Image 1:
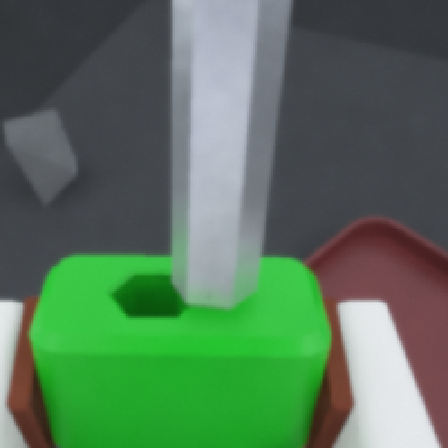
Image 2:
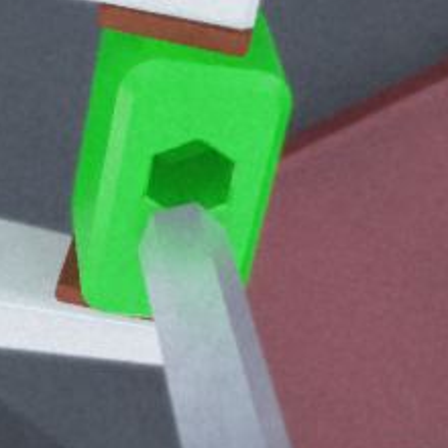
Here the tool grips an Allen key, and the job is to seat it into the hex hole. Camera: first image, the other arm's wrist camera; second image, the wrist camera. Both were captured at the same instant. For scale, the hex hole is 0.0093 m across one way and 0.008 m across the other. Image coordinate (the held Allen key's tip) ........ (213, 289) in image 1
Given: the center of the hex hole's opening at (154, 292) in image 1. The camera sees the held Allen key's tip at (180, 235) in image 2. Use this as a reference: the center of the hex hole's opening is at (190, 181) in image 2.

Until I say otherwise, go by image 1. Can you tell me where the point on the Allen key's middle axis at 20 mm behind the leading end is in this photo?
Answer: (226, 71)
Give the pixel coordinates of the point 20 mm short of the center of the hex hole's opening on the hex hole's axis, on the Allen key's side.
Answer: (147, 77)
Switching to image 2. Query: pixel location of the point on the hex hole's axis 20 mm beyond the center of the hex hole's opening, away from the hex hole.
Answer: (218, 306)
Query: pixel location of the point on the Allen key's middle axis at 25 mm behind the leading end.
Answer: (224, 401)
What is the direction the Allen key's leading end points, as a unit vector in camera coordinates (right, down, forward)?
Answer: [-0.20, -0.58, 0.79]
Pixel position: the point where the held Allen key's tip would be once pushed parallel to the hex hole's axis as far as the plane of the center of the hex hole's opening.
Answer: (180, 233)
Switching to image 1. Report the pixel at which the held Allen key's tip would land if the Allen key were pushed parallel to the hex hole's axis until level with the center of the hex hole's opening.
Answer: (213, 292)
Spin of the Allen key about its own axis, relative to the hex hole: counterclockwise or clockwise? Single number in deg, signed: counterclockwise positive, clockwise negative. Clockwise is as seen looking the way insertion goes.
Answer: -8
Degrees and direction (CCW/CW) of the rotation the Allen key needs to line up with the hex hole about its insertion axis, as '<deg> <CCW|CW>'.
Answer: 8 CCW
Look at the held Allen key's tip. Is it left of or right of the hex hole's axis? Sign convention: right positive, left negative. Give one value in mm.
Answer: +6.0
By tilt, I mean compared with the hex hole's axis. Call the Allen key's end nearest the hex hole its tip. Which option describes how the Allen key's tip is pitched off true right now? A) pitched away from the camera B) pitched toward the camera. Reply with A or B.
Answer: B
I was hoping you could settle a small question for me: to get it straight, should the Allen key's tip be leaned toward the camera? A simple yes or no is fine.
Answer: No
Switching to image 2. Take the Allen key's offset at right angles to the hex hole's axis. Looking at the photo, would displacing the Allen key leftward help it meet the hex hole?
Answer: No
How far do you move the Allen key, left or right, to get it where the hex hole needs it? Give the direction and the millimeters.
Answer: 2.0 mm right
